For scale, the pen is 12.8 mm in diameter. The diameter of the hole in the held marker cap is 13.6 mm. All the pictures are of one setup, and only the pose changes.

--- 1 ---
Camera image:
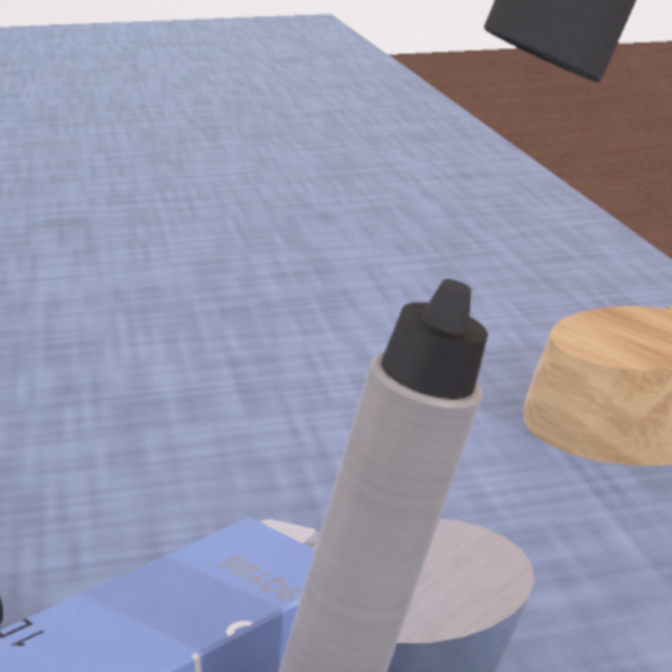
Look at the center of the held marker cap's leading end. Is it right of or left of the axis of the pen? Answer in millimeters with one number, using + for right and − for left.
1
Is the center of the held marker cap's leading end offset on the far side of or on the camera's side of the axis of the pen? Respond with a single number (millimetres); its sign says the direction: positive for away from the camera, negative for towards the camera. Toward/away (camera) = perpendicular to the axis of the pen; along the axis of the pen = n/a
5
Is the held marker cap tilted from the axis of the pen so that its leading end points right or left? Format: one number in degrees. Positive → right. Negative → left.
-6
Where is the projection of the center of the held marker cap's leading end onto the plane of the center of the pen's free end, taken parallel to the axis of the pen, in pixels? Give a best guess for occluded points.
[469, 276]
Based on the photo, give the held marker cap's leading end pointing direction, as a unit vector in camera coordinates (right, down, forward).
[-0.40, 0.88, 0.26]
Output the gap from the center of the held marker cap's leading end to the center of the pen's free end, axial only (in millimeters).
29 mm

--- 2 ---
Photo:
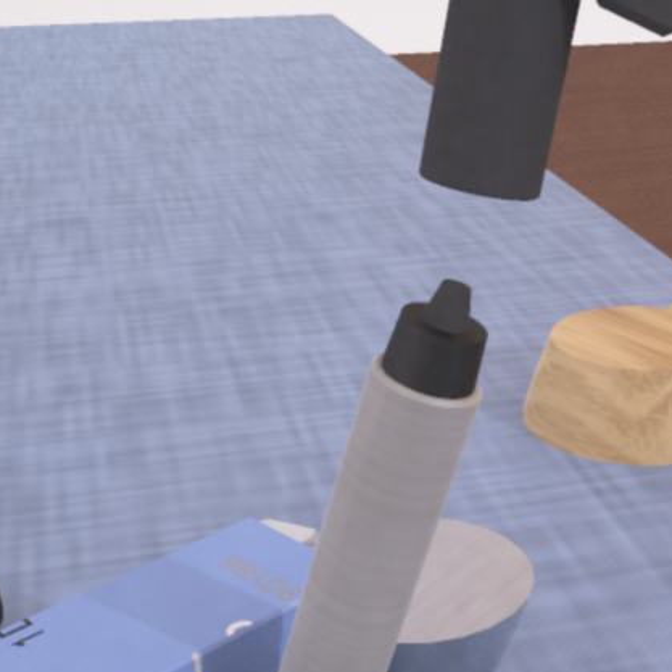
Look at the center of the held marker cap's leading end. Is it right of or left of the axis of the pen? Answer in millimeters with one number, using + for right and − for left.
-1
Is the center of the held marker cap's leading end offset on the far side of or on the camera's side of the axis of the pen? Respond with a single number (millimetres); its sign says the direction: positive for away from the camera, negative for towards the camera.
4
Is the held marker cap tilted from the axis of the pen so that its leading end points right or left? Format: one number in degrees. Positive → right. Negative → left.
7
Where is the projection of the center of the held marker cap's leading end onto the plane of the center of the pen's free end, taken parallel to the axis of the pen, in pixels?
[451, 272]
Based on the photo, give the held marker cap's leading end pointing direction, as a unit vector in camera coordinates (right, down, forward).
[-0.19, 0.91, 0.36]
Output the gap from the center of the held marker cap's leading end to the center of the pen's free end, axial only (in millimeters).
12 mm

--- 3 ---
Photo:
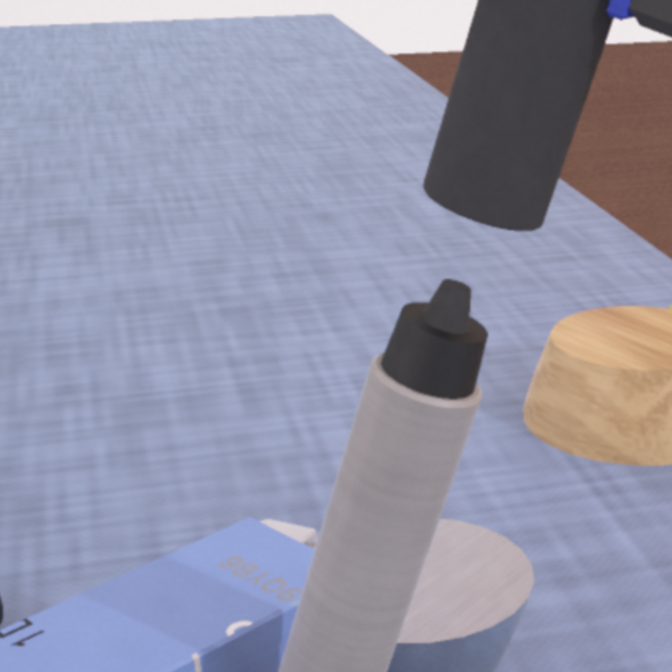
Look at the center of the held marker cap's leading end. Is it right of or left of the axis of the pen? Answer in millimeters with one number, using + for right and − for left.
0
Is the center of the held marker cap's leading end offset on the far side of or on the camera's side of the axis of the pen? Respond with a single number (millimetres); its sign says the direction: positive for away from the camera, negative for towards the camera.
0
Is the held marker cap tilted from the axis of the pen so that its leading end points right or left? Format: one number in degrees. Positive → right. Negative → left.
0
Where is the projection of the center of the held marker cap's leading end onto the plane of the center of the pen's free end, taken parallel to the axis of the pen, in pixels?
[456, 285]
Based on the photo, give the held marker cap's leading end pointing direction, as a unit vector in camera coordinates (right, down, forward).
[-0.30, 0.84, 0.45]
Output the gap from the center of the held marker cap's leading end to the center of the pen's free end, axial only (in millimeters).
11 mm

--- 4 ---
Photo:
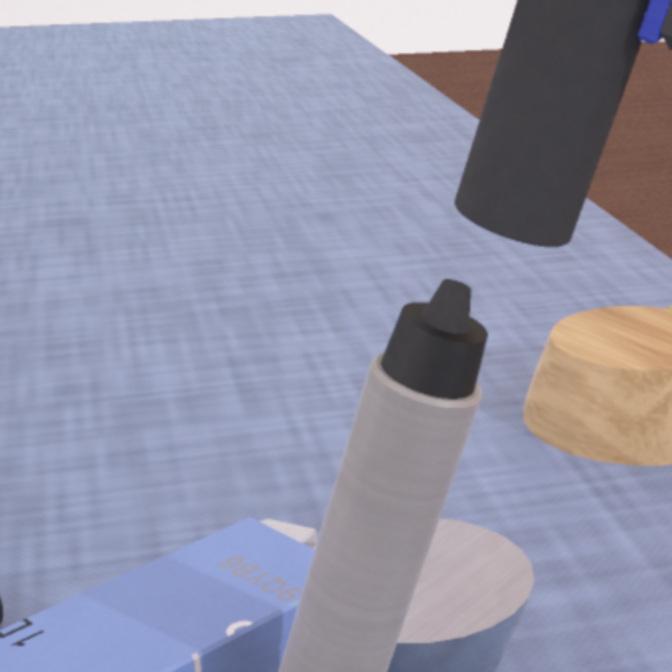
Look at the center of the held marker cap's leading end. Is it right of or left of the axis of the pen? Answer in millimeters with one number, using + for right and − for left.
4
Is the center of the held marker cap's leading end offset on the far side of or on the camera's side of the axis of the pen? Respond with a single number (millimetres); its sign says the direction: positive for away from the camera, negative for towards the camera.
4
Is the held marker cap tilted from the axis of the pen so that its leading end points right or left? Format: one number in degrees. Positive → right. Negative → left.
0
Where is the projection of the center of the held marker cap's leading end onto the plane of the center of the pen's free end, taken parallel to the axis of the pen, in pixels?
[490, 286]
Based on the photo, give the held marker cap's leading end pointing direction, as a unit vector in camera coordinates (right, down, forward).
[-0.30, 0.84, 0.45]
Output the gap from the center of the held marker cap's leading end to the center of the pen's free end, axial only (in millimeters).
9 mm

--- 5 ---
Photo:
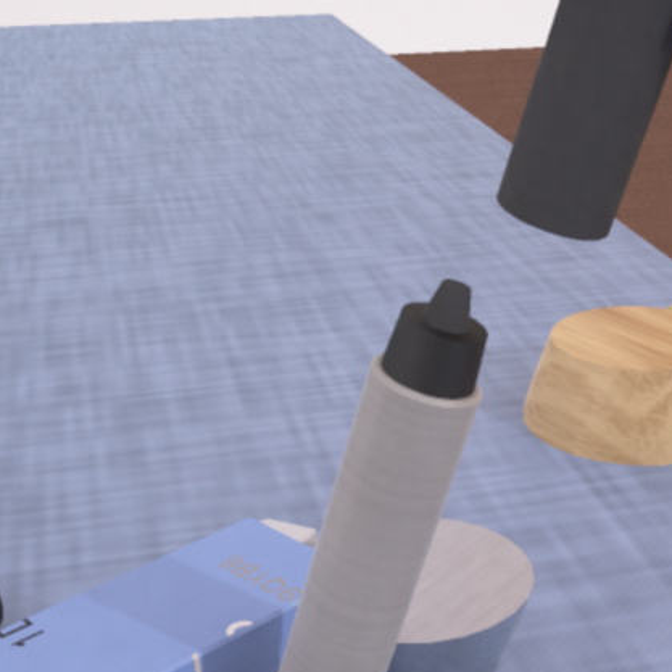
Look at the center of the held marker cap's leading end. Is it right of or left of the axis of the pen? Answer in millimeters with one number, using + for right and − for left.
9
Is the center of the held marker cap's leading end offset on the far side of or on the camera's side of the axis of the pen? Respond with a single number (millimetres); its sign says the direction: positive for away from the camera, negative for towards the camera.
11
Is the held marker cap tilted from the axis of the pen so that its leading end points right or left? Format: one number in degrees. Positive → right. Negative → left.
0
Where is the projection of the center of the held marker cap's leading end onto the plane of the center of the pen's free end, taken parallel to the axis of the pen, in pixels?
[529, 282]
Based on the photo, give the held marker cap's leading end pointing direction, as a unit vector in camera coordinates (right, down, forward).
[-0.29, 0.84, 0.46]
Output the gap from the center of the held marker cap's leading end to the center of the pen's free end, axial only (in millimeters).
9 mm
